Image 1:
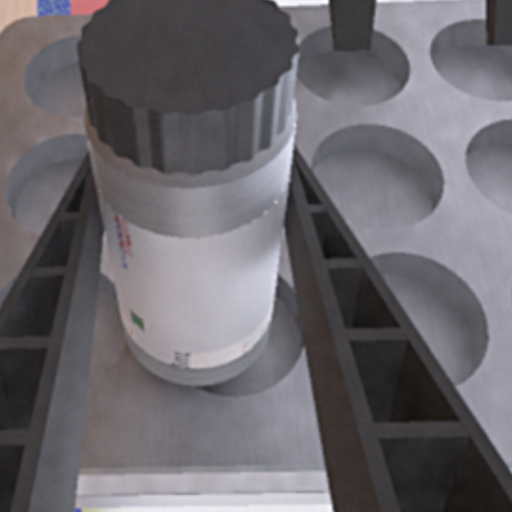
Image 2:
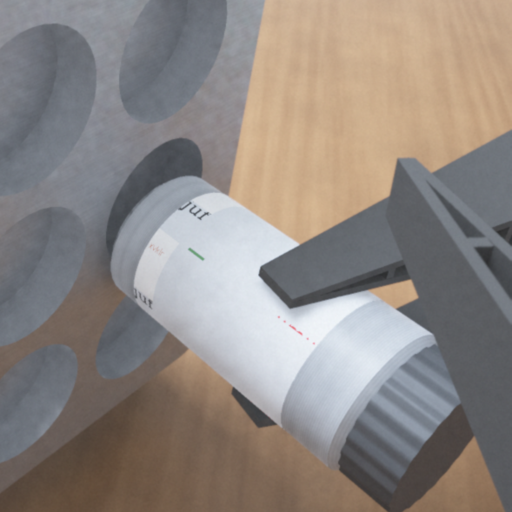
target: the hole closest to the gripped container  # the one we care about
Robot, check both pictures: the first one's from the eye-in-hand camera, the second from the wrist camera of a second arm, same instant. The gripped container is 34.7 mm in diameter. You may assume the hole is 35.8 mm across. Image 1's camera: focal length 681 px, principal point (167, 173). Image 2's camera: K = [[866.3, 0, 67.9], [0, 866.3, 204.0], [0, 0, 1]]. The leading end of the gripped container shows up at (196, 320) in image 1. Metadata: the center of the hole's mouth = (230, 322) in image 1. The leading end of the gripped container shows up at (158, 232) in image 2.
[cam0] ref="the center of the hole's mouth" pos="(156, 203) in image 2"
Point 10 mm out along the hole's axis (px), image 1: (231, 304)
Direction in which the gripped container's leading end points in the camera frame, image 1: [0.05, 0.67, 0.74]
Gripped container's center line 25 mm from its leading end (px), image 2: (229, 286)
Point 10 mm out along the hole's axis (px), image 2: (186, 222)
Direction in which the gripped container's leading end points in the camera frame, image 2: [-0.61, -0.49, 0.62]
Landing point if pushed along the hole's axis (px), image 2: (153, 228)
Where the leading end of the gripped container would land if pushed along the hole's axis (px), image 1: (196, 323)
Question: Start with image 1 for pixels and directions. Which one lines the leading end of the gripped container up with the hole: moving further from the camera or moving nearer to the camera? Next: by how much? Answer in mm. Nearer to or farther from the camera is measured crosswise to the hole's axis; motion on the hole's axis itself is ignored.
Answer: 0.5 mm further
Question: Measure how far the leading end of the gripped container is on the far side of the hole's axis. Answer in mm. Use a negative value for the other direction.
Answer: -0.5
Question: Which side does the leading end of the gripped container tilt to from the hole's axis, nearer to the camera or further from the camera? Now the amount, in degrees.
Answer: 5.8 degrees nearer
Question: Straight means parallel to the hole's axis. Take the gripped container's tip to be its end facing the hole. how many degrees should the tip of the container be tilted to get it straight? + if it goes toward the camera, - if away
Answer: -5.8°
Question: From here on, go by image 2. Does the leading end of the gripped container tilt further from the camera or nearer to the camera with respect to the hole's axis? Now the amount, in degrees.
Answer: 4.2 degrees further
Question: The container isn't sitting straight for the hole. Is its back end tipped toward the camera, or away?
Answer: Toward
